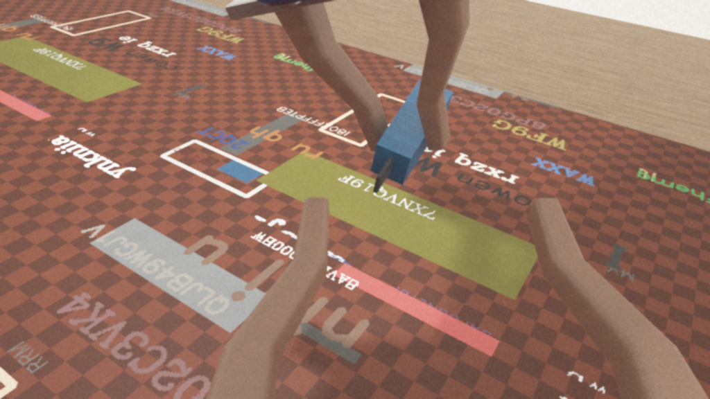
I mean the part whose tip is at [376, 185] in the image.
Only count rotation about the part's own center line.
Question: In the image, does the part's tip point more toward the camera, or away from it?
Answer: Toward
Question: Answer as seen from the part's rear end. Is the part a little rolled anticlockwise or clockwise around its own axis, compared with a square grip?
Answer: Anticlockwise
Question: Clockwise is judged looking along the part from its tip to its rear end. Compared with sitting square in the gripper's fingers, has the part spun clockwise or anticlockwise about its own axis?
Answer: Clockwise
